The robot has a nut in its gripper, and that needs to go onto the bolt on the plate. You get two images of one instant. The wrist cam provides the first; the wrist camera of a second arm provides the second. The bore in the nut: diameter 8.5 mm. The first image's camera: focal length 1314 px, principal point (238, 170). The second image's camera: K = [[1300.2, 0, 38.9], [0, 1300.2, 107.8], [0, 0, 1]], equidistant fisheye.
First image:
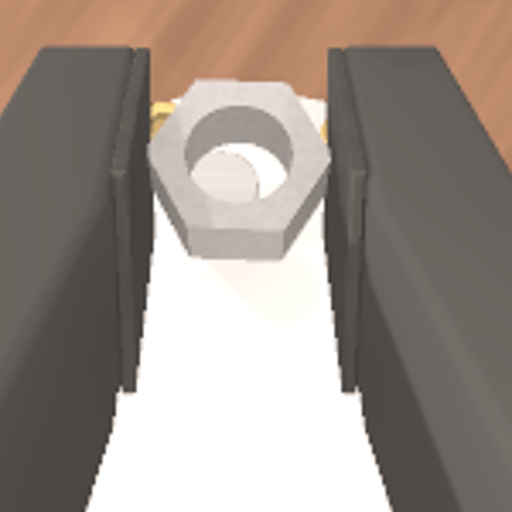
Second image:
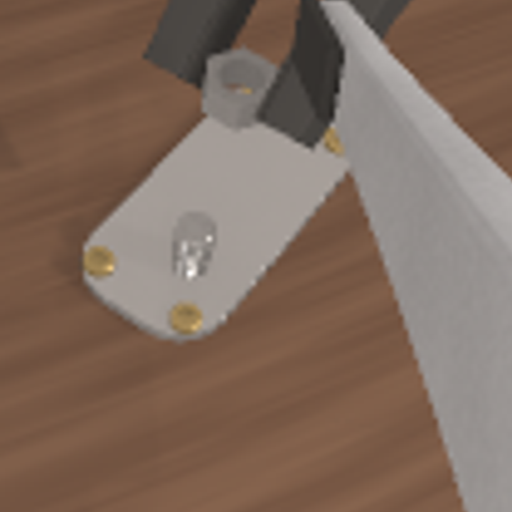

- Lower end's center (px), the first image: (238, 188)
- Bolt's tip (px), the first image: (221, 183)
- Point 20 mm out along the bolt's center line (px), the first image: (222, 90)
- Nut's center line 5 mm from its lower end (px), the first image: (238, 163)
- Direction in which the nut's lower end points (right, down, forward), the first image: [0.00, 0.42, 0.91]
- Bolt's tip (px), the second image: (196, 226)
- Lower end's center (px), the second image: (236, 102)
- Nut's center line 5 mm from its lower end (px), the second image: (240, 83)
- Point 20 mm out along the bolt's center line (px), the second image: (207, 159)
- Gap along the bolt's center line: 24.4 mm
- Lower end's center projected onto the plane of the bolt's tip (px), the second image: (222, 185)
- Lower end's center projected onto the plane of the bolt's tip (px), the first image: (234, 289)

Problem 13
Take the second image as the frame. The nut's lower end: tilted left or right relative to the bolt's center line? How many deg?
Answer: Left, 1°

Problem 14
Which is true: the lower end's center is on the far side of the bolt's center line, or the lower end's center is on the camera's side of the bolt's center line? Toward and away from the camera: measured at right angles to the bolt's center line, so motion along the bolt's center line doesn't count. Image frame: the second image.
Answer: Far side

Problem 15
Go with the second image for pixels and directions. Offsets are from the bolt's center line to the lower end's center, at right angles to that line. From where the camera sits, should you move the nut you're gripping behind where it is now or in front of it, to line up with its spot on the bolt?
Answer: In front
